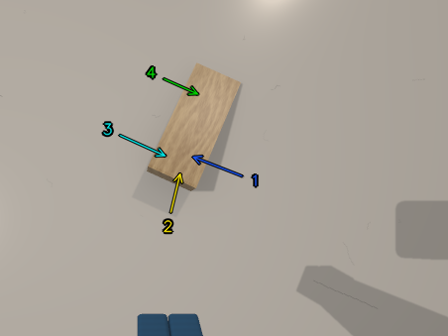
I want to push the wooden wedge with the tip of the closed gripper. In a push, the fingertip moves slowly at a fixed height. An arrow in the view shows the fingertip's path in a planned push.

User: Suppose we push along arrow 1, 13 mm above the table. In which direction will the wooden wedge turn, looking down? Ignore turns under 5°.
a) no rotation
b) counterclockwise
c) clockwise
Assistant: c

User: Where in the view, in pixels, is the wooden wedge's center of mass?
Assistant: (188, 138)

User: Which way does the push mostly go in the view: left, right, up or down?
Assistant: left

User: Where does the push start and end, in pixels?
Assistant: From (242, 176) to (193, 157)
